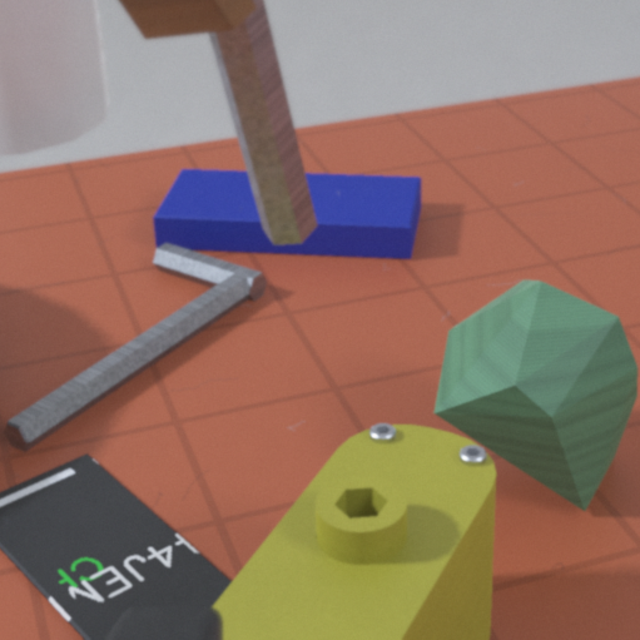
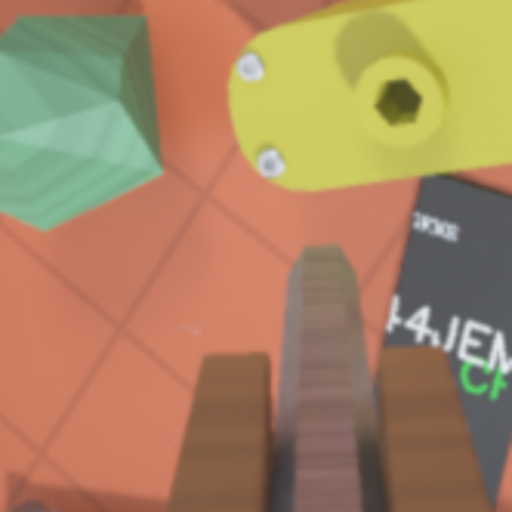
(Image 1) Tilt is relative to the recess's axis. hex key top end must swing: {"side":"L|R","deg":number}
{"side":"R","deg":8}
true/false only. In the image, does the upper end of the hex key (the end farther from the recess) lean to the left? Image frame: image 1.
true
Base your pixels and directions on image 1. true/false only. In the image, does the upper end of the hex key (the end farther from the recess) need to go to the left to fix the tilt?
false
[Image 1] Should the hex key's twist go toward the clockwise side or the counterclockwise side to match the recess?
counterclockwise
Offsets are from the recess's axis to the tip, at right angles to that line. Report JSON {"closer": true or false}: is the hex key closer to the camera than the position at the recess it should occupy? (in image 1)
{"closer": false}
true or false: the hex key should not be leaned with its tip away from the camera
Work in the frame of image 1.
true
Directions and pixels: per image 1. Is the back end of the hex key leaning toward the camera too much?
Yes
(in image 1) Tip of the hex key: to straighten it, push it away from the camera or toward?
Toward
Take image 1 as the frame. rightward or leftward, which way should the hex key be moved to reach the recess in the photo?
rightward
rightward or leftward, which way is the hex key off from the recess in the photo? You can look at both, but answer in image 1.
leftward
